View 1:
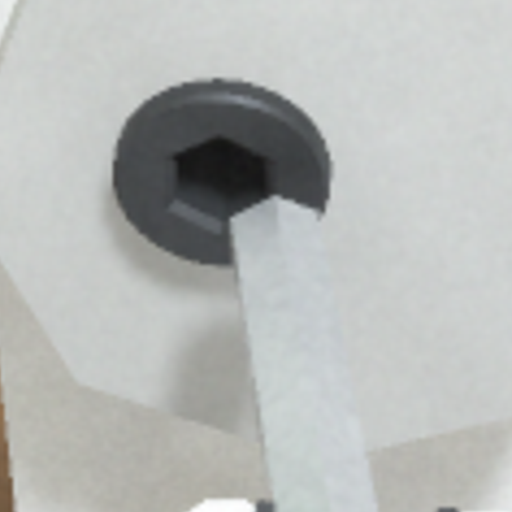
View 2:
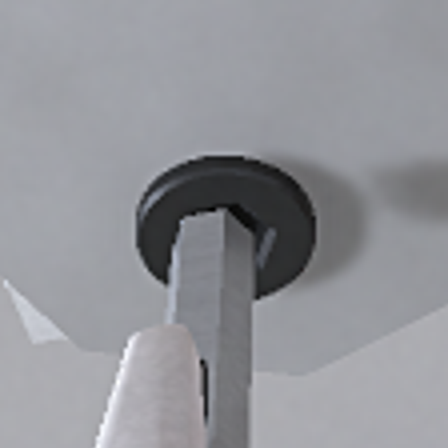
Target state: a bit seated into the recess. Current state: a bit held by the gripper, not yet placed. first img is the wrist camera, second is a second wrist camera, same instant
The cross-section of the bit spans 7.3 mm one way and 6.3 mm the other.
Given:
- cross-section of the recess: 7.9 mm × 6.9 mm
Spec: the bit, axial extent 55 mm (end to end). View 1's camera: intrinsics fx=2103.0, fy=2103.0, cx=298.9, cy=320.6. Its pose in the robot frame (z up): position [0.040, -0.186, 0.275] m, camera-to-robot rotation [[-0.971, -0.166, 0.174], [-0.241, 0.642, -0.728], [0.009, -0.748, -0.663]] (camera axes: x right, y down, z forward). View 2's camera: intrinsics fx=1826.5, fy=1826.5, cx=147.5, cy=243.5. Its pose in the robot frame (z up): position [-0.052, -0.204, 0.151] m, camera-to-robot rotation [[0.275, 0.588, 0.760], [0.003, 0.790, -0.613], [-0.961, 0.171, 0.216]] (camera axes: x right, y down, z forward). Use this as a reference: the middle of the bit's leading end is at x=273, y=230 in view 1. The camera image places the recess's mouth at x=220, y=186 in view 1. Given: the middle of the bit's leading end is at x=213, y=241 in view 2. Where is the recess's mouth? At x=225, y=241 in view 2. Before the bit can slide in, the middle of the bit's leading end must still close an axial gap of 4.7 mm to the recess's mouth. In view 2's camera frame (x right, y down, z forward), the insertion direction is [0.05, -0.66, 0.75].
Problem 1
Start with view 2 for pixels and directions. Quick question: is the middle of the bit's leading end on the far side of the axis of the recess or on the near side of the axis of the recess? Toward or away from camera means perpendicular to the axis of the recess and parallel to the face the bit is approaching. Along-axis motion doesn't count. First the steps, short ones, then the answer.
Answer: View 2: leading end at x=213, y=241, recess at x=225, y=241
View 1: leading end at x=273, y=230, recess at x=220, y=186
Let g be the gap along the axis, d the offset away from view 2's camera, and s the offset to the right in view 2
s ≈ -1.0 mm
In view 2 it looks 0.1 mm out along the axis: 0.66 g + 0.75 d = 0.1
In view 1 it looks 4.2 mm across the axis (right is positive): -0.99 d - 0.16 s = 4.2
Solving: g = 4.8 mm, d = -4.1 mm
=> near side

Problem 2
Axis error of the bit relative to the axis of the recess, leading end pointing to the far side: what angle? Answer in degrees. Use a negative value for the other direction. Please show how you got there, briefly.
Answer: Leading end at x=213, y=241
10 mm back along its center line: x=209, y=305
If it were straight, that would be at x=210, y=322
The difference has a component of 15.5 px to the near side
At about 8.86 px/mm, that's 15.5 / 8.86 = 1.7 mm
Its rear end leans asin(1.7 / 10) = 10° that way, so its leading end points to the far side
=> 10
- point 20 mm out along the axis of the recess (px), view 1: x=197, y=369
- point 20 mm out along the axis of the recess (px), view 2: x=220, y=403
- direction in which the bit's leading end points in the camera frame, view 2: [0.06, -0.52, 0.85]
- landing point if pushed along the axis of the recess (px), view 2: x=214, y=205
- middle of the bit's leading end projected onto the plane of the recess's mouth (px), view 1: x=277, y=189
